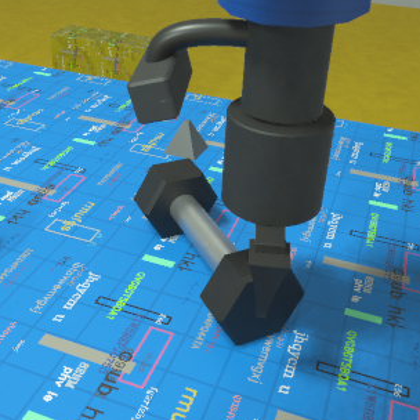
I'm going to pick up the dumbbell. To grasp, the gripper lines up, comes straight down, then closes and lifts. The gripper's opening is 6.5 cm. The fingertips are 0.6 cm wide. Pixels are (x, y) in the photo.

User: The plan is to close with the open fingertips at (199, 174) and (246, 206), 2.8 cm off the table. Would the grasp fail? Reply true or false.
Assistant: true
